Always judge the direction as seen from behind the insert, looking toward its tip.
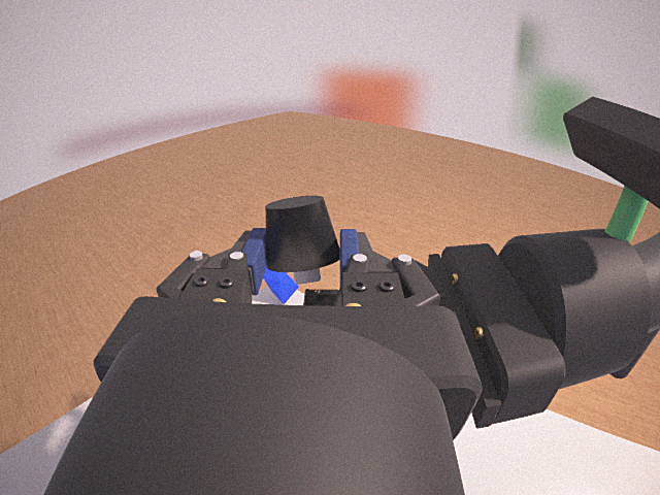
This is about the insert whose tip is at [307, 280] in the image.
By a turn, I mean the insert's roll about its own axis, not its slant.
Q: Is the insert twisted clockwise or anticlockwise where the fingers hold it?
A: Anticlockwise
